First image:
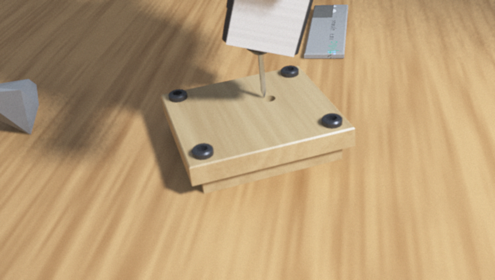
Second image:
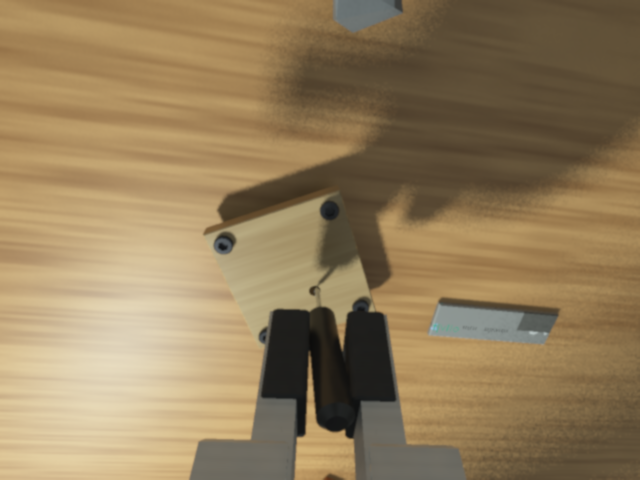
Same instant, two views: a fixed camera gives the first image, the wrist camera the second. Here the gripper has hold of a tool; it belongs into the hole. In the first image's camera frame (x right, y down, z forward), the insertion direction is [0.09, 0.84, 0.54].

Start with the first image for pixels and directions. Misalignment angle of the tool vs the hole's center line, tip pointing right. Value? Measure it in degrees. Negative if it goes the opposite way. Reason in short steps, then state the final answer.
Tip at (264, 97)
10 mm back along its center line: (261, 71)
If it were straight, that would be at (261, 71)
The difference has a component of 0.0 px right
At about 2.96 px/mm, that's 0.0 / 2.96 = 0.0 mm
Its back end leans asin(0.0 / 10) = 0° that way
Answer: 0
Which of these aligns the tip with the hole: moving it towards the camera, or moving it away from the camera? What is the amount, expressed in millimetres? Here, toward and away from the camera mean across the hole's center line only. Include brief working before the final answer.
The first image: tip at (264, 97), hole at (269, 98)
The second image: tip at (316, 287), hole at (314, 290)
Let g be the gap along the axis, d the offset away from the first image's camera, and s the offset to the right in the first image
s ≈ -1.7 mm
In the first image it looks 0.5 mm out along the axis: 0.88 g + 0.48 d = 0.5
In the second image it looks 0.8 mm across the axis (right is positive): 1.0 d - 0.09 s = 0.8
Solving: g = 0.2 mm, d = 0.6 mm
Answer: Towards, 0.6 mm
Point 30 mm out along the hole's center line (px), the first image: (262, 16)
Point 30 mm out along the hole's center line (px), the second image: (321, 343)
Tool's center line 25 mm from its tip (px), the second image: (322, 328)
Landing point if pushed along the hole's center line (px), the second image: (316, 286)
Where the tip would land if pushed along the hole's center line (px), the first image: (264, 98)
